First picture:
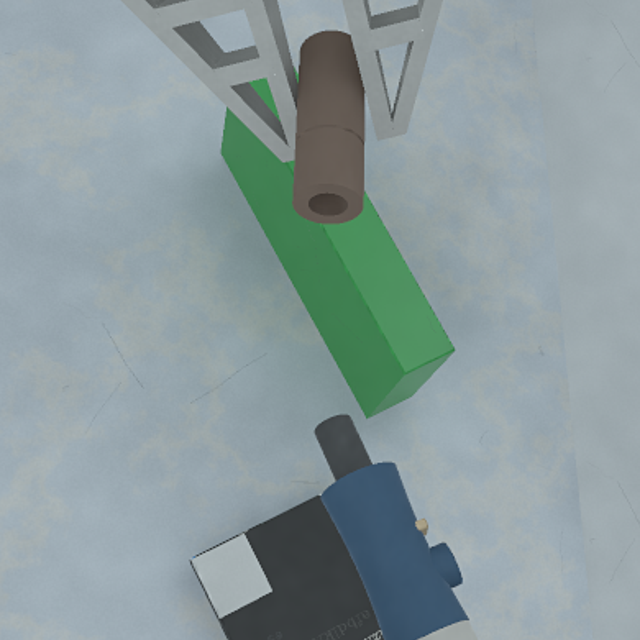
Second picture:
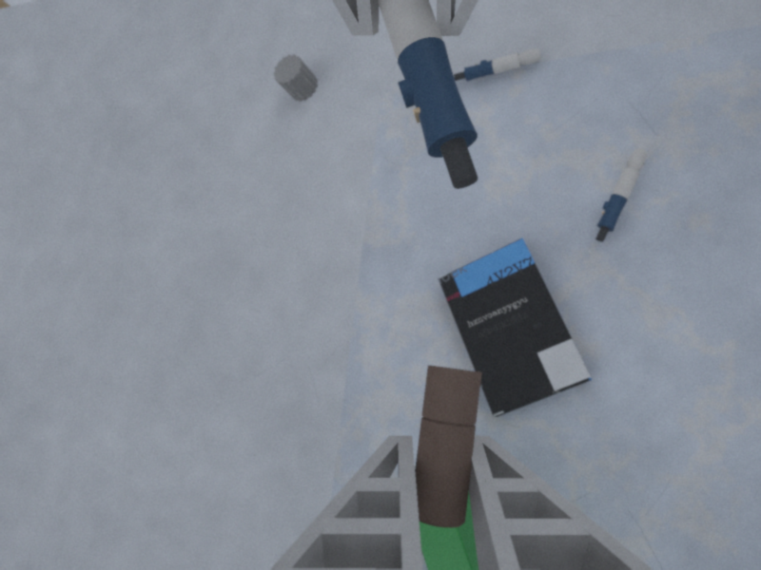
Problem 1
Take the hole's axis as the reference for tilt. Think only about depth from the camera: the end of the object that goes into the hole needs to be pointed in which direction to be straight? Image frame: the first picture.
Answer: Toward the camera
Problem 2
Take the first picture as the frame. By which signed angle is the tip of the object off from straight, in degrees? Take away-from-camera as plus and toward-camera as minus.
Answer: +1.6°
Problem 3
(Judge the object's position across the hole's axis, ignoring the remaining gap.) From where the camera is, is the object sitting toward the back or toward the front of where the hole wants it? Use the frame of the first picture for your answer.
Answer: front
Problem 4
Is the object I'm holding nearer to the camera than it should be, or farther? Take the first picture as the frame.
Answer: It's nearer than it should be.
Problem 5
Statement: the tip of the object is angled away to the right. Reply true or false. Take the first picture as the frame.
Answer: false
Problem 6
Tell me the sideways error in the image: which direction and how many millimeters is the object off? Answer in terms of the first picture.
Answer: Right, 1.2 mm
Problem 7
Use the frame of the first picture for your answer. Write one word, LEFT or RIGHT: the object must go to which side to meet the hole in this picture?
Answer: LEFT
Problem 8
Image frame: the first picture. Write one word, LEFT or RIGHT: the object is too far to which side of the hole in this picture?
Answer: RIGHT
